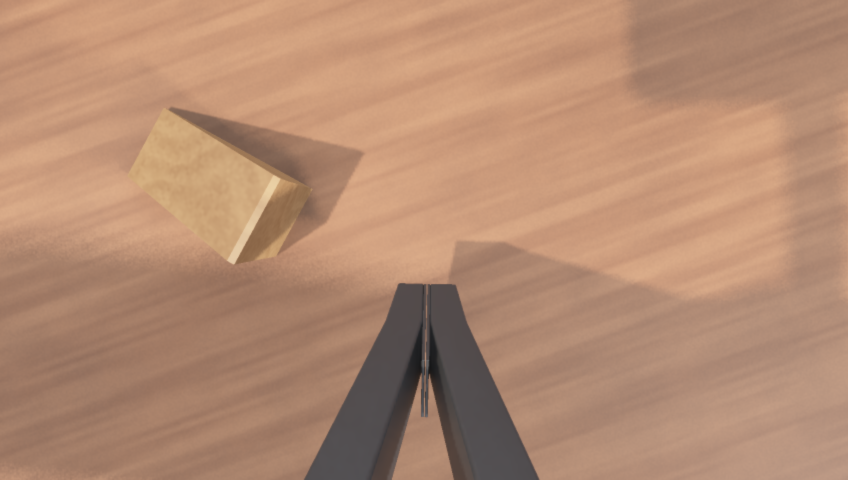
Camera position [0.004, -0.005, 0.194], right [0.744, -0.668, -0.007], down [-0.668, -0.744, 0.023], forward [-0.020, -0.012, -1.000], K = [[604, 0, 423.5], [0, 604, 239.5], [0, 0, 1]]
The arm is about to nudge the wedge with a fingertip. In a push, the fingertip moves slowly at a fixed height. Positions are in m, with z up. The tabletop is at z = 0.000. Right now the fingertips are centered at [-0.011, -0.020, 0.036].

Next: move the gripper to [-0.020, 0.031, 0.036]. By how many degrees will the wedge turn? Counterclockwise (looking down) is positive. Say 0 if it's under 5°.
17

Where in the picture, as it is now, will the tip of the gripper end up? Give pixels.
[269, 187]

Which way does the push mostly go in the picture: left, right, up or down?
left

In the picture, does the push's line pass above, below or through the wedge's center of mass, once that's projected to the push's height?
Above it
